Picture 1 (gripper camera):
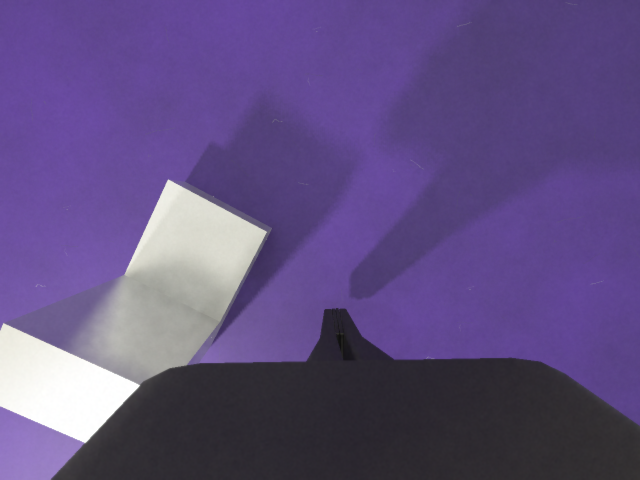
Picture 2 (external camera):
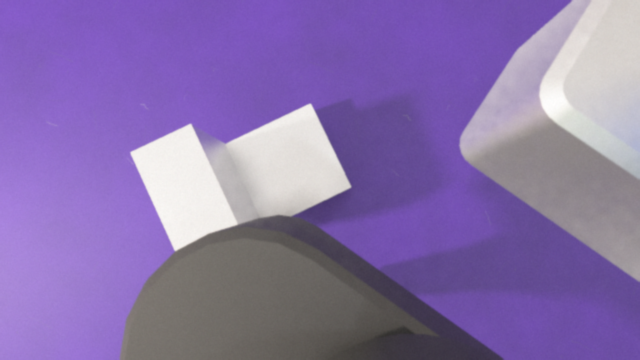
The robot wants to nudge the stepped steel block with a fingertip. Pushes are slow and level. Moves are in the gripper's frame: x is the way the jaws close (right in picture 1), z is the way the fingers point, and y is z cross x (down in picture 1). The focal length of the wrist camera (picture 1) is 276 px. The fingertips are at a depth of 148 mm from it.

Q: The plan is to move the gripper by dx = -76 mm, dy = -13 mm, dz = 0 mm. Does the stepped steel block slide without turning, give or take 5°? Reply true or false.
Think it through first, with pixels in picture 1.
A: The push goes from [335, 321] to [190, 299].
In picture 1, it goes mostly left.
The center of mass is at [161, 307]. Projected to the push's height, it's at [175, 297].
The push's line passes through the center of mass.
Pushing left, through the center of mass, slides it with almost no turn.
Answer: true
